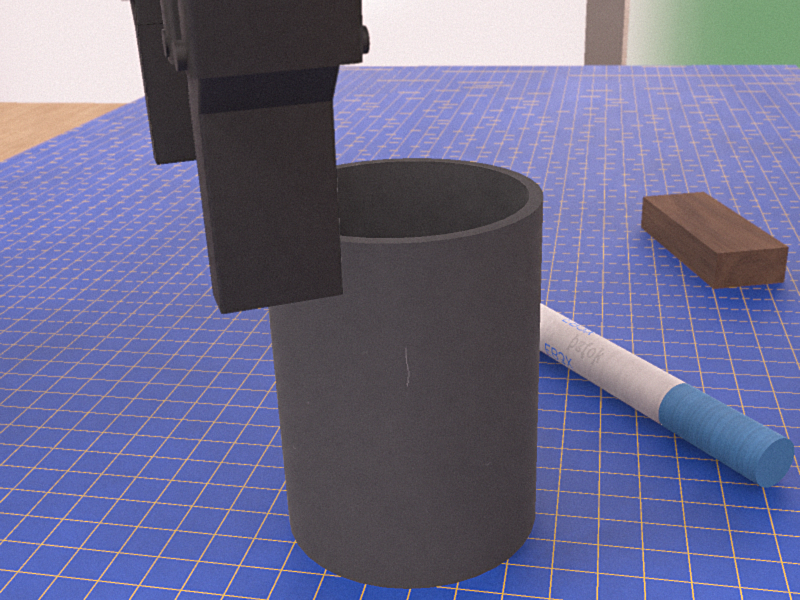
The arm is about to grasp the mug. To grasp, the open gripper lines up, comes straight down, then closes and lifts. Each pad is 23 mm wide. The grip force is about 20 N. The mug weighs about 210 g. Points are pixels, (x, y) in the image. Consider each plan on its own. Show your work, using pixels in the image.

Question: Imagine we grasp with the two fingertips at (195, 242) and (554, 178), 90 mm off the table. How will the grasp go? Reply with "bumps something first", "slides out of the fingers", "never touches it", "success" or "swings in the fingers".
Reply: Way in: clear.
The fingers overlap it by 5 mm from their tips.
Width at the pads: 71 mm
Once gripped, the pads press on it head-on.
Weight: about 210 g
Center of mass: (396, 371), 2 mm horizontally from the middle of where it's gripped
The pads can hold that.
Answer: success

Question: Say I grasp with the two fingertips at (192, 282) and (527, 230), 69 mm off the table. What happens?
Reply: Way in: clear.
The fingers overlap it by 27 mm from their tips.
Width at the pads: 59 mm
Once gripped, the pads press on it about 30° from head-on.
Weight: about 210 g
Center of mass: (396, 371), 23 mm horizontally from the middle of where it's gripped
The pads can hold that.
Answer: It's held firmly, and lifts cleanly.

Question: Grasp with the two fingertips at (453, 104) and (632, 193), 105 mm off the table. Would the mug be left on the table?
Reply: Way in: clear.
Between the pads: nothing. They close 10 mm short of it.
Answer: Yes

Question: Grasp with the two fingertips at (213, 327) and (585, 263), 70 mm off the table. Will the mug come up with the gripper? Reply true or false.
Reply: Way in: clear.
The fingers overlap it by 26 mm from their tips.
Width at the pads: 71 mm
Once gripped, the pads press on it head-on.
Weight: about 210 g
Center of mass: (396, 371), 12 mm horizontally from the middle of where it's gripped
The pads can hold that.
Answer: true

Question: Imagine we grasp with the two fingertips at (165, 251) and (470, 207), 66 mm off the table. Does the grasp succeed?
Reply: Way in: clear.
The fingers overlap it by 17 mm from their tips.
Width at the pads: 12 mm
Once gripped, the pads press on it head-on.
Weight: about 210 g
Center of mass: (396, 371), 54 mm horizontally from the middle of where it's gripped
The pads can hold that.
Answer: Yes
